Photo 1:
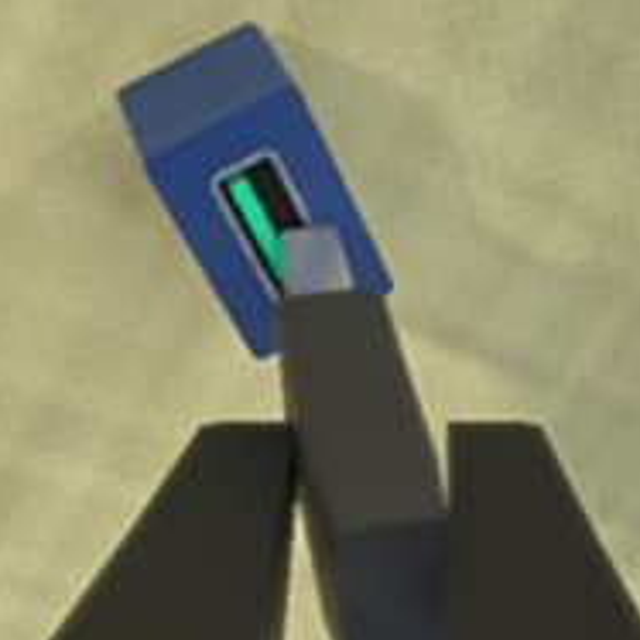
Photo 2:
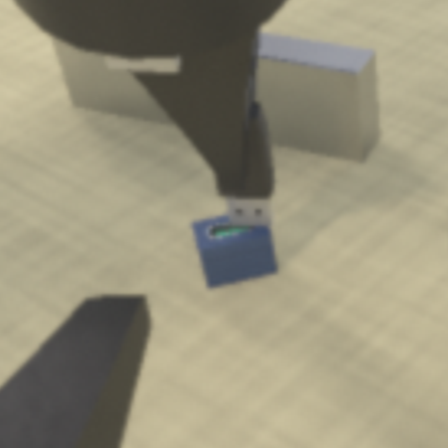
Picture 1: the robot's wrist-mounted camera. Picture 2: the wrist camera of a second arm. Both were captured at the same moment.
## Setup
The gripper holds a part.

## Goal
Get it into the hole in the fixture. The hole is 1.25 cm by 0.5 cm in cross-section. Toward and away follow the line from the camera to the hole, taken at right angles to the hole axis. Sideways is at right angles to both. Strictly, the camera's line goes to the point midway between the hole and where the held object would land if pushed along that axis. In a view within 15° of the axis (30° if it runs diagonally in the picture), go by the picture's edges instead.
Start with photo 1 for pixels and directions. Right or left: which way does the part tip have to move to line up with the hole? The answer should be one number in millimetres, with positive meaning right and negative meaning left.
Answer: -0.4

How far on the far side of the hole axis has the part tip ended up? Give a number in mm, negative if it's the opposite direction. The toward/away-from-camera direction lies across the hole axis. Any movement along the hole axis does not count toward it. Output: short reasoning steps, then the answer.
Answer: Photo 1: tip at (312, 291), hole at (275, 230)
Photo 2: tip at (252, 220), hole at (231, 227)
Let g be the gap along the axis, d the offset away from photo 1's camera, and s the offset to the right in photo 1
s ≈ 0.4 mm
In photo 1 it looks 5.8 mm out along the axis: 0.48 g + 0.88 d = 5.8
In photo 2 it looks 0.9 mm out along the axis: 0.8 g + 0.03 d + 0.6 s = 0.9
Solving: g = 0.6 mm, d = 6.3 mm
Answer: 6.3

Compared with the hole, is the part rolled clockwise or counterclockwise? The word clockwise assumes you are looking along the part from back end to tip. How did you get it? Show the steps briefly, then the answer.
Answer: Across its tip, its midline runs from (285, 294) to (338, 288)
Matched to the hole, that would run from (287, 302) to (336, 280)
So it's rolled about 21° clockwise
Answer: Clockwise

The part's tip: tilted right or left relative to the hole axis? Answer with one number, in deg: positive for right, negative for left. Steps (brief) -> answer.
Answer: Tip at (312, 291)
30 mm back along its center line: (372, 515)
If it were straight, that would be at (416, 493)
The difference has a component of 49.2 px left
At about 14.52 px/mm, that's 49.2 / 14.52 = 3.4 mm
Its back end leans asin(3.4 / 30) = 7° that way, so its tip points right
Answer: 7

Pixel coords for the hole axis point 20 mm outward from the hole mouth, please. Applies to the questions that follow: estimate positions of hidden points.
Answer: (337, 351)

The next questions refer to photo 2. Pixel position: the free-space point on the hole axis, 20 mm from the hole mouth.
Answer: (219, 169)

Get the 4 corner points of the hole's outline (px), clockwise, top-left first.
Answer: (207, 227), (251, 218), (254, 228), (210, 237)

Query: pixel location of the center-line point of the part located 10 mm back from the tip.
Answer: (248, 194)

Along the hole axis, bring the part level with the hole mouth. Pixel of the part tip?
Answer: (252, 222)

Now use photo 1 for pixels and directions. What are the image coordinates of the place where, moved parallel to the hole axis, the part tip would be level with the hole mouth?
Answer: (310, 287)

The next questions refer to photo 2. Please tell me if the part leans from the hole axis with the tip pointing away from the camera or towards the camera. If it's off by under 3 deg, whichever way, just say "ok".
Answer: Away
